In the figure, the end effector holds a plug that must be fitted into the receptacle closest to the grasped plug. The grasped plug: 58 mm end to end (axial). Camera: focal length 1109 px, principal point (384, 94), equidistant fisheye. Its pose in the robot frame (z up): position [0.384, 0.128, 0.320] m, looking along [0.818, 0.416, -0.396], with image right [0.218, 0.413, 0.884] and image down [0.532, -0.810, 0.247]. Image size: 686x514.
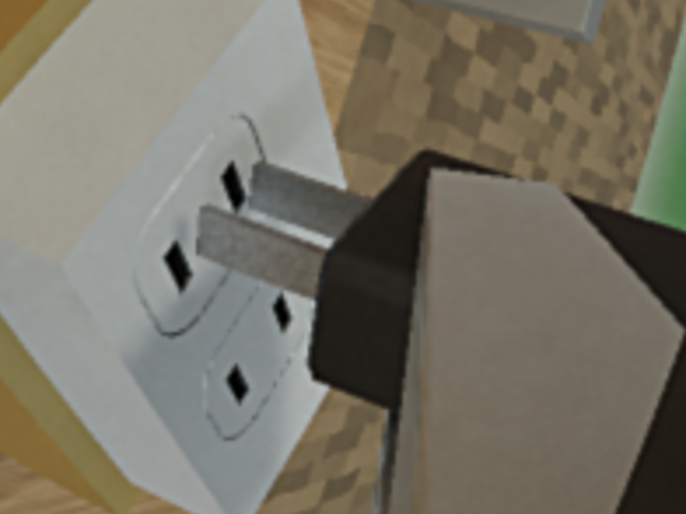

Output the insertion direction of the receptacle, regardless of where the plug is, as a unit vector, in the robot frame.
[0.00, 0.00, -1.00]
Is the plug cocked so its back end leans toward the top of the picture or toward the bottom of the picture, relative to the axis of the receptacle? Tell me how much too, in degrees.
Down, 1°
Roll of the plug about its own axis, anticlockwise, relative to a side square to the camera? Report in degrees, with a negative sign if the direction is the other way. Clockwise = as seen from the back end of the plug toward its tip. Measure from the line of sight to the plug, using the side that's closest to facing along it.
+35
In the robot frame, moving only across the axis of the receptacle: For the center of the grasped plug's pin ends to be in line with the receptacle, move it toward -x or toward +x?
+x
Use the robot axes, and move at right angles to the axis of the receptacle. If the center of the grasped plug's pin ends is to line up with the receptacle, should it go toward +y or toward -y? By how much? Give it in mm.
-y, 2.8 mm
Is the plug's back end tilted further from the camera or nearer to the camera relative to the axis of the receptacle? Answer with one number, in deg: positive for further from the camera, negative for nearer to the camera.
+7
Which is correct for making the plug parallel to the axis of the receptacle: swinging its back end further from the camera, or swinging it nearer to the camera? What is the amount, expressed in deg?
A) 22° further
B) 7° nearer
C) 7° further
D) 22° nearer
B
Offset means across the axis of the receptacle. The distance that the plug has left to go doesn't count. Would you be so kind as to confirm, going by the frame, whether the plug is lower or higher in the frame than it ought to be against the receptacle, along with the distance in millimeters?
Higher, 3.2 mm
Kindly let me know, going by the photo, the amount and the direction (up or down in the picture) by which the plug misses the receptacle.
Up, 3.2 mm
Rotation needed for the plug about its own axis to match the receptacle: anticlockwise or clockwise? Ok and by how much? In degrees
Anticlockwise, 26°
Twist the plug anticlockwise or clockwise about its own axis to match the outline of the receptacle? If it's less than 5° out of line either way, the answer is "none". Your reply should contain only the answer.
Anticlockwise
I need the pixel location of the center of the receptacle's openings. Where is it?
(206, 226)
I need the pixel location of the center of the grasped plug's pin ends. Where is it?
(226, 205)
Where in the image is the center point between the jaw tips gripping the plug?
(471, 268)
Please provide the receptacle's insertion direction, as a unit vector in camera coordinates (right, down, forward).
[-0.88, -0.25, 0.40]
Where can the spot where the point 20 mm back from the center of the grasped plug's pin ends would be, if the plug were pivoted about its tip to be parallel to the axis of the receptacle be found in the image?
(375, 257)
